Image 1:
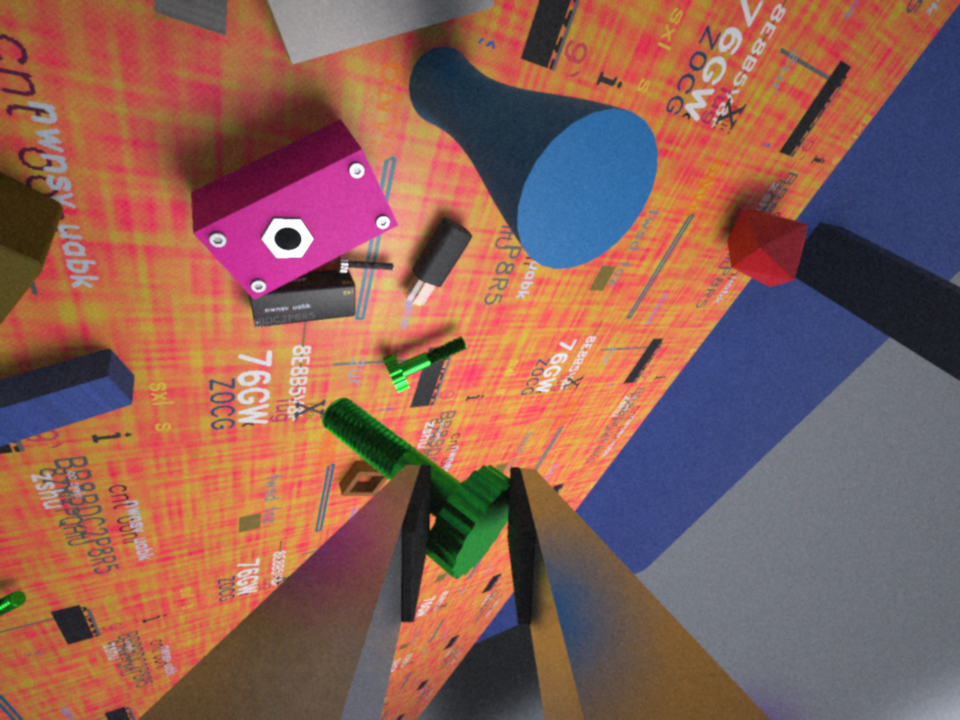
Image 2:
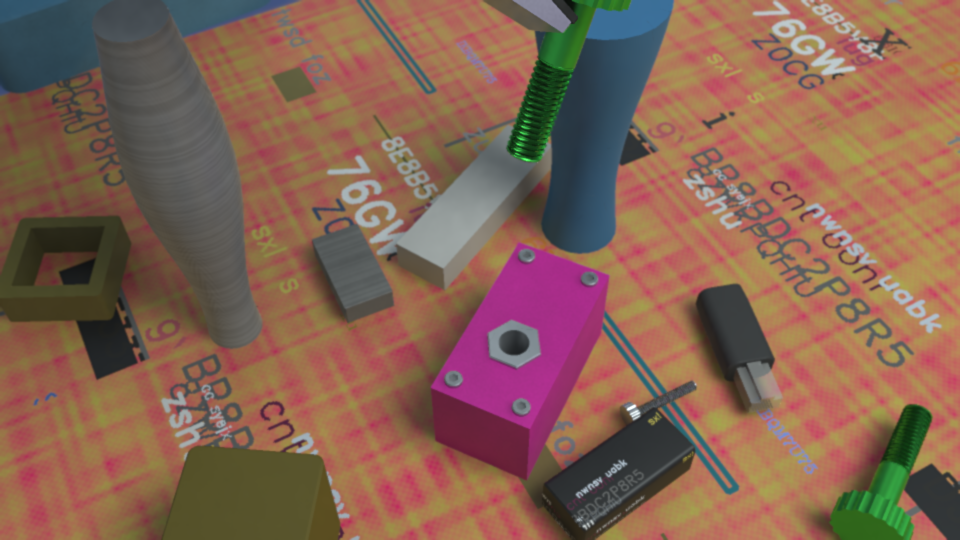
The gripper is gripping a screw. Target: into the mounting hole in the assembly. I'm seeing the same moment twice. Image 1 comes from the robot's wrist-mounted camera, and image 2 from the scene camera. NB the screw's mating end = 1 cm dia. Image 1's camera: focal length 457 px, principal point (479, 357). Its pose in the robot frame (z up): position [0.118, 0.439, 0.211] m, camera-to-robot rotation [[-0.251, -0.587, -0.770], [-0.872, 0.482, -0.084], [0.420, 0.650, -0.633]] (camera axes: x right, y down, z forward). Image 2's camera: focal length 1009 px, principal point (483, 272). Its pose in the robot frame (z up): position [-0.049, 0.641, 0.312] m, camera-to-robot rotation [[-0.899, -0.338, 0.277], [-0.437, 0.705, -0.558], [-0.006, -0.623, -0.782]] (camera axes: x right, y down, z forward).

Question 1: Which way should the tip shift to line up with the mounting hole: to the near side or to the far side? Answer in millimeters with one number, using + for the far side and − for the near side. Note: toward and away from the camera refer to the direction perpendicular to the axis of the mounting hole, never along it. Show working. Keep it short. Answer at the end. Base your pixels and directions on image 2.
Image 2: tip at (523, 153), mounting hole at (513, 342)
Image 1: tip at (336, 412), mounting hole at (288, 239)
Let g be the gap along the axis, d the offset away from image 2's camera, and s the offset to the right in image 2
s ≈ 1.0 mm
In image 2 it looks 48.7 mm out along the axis: 0.57 g + 0.82 d = 48.7
In image 1 it looks 45.8 mm out along the axis: 0.48 g - 0.57 d + 0.67 s = 45.8
Solving: g = 90.1 mm, d = -3.3 mm
=> 3.3

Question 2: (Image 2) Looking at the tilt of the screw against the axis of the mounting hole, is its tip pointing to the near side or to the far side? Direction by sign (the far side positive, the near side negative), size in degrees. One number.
-21

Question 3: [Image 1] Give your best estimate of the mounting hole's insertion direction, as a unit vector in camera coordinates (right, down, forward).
[-0.42, -0.65, 0.63]

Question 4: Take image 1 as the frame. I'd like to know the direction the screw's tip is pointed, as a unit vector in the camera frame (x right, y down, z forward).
[-0.78, -0.45, 0.44]

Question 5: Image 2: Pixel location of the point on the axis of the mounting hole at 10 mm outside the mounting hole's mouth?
(514, 325)

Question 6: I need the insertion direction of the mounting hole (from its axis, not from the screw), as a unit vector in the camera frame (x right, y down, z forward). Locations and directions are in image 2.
[0.01, 0.62, 0.78]

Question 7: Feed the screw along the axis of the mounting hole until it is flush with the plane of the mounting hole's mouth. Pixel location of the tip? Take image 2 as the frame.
(516, 350)

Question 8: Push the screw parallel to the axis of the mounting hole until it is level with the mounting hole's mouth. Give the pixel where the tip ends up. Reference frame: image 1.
(285, 246)
